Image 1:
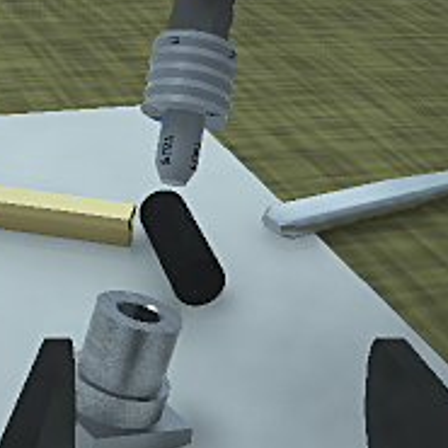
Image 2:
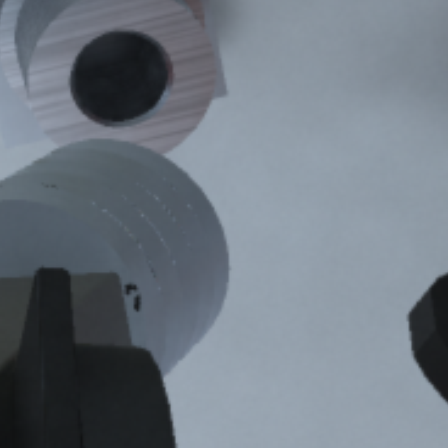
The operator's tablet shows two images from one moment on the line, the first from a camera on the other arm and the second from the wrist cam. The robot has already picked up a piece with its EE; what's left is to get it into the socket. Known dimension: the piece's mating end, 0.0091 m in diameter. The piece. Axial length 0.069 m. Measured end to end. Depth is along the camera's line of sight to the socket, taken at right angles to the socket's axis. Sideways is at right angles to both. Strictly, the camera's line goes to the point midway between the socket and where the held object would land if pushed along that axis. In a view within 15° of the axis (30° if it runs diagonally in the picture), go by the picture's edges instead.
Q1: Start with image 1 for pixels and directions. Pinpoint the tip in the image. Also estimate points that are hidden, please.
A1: [172, 183]
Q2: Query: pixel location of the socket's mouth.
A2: [139, 311]
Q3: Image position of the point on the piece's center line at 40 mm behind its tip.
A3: [202, 8]
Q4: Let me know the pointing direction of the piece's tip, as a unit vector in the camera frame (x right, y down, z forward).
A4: [-0.16, 0.98, -0.13]
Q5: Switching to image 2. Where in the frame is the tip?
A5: [173, 207]
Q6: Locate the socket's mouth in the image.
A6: [121, 79]
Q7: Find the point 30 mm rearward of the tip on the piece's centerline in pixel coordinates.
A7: [35, 313]
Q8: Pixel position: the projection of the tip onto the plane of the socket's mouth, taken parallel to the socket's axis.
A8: [121, 93]
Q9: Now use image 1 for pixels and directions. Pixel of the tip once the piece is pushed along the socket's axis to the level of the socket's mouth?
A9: [133, 310]
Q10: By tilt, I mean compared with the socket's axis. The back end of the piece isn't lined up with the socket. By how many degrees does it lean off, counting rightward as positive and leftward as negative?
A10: -7.7°
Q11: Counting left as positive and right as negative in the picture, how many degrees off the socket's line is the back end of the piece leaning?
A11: 7.7°
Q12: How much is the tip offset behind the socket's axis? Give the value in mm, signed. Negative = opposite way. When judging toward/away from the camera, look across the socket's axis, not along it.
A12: -0.8
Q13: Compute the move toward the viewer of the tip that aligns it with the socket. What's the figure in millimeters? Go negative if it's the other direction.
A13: -0.8
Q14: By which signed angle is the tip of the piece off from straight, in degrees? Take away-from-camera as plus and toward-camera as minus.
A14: -28.9°
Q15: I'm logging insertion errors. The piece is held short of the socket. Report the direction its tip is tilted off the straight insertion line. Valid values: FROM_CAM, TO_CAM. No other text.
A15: TO_CAM
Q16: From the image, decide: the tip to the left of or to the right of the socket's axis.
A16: left
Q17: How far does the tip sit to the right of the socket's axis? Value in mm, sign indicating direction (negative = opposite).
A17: -1.4
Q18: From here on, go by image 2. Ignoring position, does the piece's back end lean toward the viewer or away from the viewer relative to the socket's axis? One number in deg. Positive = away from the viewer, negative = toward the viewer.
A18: -19.3
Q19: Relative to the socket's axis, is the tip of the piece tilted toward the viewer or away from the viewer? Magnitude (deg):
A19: away, 19.3°
